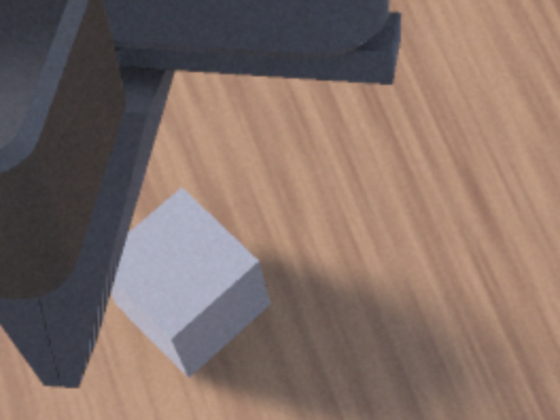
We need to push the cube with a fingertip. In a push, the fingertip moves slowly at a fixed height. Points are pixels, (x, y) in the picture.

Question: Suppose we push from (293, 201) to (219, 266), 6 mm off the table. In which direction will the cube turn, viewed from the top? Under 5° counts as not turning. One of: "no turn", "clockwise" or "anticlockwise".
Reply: no turn
